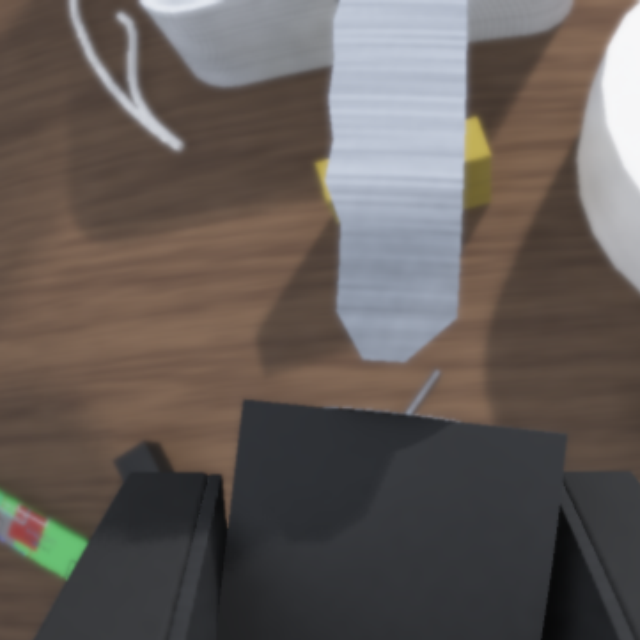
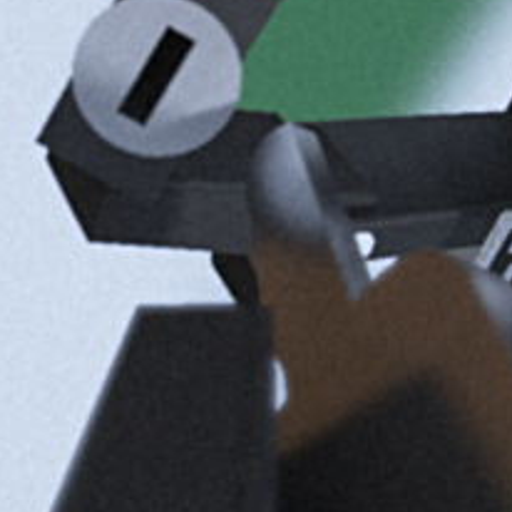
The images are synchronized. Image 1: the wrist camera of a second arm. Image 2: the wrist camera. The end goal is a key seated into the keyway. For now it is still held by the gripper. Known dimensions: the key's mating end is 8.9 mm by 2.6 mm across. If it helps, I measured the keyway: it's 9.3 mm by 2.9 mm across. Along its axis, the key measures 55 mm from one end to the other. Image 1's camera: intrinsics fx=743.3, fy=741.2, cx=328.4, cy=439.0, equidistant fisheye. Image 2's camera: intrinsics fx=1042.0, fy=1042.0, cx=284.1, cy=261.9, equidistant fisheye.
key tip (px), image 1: [385, 360]
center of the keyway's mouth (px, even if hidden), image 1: [396, 419]
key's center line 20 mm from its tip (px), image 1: [398, 64]
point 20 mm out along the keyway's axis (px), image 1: [421, 186]
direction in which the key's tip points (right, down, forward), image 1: [-0.05, 0.99, 0.16]
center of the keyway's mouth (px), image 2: [155, 76]
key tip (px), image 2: [270, 153]
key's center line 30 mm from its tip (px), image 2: [340, 384]
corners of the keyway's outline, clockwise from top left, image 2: [167, 24], [197, 41], [144, 127], [116, 111]
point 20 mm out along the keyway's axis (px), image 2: [125, 162]
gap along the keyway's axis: 3.0 mm
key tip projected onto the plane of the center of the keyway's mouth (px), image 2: [270, 141]
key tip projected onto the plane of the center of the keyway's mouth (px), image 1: [380, 406]
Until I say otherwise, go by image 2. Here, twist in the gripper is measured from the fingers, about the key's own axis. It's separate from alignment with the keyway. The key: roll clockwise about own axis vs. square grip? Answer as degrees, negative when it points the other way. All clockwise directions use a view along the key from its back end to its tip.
31
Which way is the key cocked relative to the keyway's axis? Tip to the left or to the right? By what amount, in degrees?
left, 10°
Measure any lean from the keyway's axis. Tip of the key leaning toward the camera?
Yes
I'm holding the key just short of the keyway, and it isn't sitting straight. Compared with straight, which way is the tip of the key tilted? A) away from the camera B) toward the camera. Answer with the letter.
B
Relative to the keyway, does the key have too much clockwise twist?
No.
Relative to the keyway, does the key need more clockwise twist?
Yes.
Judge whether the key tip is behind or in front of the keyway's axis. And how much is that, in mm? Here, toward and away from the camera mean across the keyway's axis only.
behind, 4.2 mm
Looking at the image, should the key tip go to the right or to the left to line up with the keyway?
left
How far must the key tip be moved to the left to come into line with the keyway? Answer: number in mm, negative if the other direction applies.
10.9
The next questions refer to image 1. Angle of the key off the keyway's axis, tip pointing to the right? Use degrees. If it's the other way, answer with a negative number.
3
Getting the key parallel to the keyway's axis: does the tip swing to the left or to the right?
left
